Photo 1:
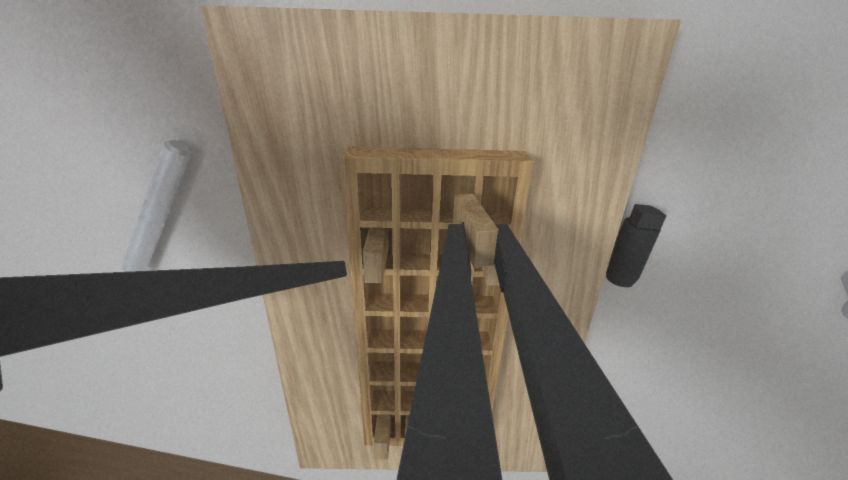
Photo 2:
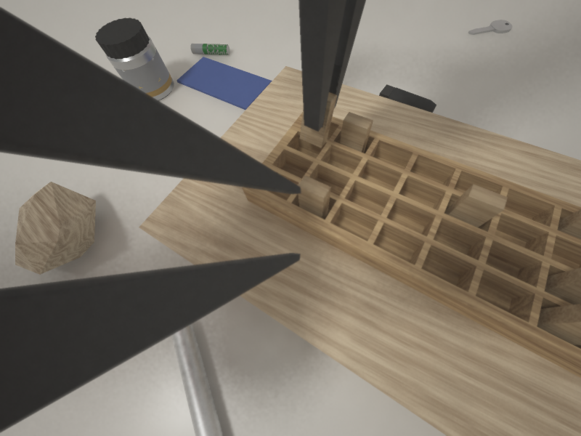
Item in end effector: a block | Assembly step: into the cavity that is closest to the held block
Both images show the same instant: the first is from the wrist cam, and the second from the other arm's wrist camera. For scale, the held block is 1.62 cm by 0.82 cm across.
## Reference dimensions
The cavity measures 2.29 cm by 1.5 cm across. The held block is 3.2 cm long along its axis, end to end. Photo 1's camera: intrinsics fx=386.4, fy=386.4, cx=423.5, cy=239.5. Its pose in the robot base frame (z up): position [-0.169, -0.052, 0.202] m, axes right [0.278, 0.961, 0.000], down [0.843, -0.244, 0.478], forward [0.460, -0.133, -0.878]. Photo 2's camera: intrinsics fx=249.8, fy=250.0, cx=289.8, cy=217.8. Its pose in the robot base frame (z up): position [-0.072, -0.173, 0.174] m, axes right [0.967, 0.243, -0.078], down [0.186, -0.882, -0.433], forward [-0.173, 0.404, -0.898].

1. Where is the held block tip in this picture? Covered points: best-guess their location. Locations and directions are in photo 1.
x=462, y=210

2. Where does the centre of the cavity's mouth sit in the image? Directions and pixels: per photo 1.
x=457, y=199

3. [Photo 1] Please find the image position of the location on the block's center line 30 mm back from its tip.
x=484, y=246

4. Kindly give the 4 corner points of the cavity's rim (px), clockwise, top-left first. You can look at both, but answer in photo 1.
x=441, y=175, x=476, y=175, x=471, y=223, x=439, y=222

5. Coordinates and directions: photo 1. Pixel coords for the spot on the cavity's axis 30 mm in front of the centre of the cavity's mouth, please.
x=462, y=230

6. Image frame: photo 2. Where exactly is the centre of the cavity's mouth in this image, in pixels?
x=306, y=144

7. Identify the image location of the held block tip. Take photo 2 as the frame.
x=313, y=140

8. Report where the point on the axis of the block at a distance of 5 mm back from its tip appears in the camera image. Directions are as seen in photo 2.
x=314, y=134

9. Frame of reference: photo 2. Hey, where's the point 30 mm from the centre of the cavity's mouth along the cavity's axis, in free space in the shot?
x=305, y=107

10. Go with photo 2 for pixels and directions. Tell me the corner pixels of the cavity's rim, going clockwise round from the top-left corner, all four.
x=297, y=131, x=326, y=142, x=316, y=158, x=286, y=145

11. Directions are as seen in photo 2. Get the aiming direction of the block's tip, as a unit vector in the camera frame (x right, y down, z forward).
[-0.07, 0.56, 0.83]

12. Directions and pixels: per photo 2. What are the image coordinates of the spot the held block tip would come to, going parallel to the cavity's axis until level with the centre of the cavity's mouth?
x=313, y=143

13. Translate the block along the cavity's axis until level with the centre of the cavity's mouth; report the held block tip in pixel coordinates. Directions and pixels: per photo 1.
x=461, y=207

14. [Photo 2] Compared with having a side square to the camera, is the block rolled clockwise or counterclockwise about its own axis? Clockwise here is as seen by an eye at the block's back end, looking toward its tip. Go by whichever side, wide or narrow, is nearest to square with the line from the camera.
clockwise

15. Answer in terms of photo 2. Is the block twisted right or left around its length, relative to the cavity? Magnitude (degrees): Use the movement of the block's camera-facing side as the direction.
right, 1 degree

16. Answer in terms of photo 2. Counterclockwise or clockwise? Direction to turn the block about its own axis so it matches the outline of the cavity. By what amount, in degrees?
clockwise, 1 degree

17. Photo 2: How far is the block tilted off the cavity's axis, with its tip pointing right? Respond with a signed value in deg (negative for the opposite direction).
-8

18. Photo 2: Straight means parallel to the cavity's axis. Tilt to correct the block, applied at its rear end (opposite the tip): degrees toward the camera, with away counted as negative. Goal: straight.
8°

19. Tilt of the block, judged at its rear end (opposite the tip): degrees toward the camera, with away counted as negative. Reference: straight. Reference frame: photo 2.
-8°

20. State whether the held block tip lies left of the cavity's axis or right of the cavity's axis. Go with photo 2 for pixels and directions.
right
